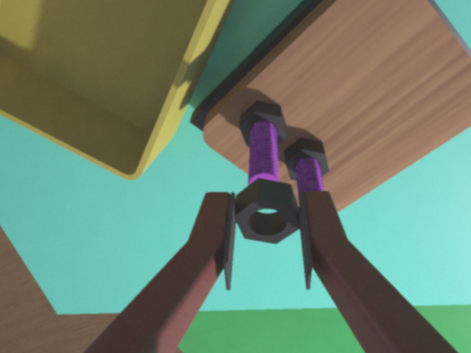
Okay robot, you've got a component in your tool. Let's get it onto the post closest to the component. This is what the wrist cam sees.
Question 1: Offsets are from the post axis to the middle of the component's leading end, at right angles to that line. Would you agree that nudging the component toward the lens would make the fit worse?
Yes
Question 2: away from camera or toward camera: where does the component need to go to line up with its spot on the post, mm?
away from camera, 3.1 mm
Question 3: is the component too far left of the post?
no
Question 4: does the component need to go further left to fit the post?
yes
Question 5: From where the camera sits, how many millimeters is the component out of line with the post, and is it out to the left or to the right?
1.2 mm, to the right
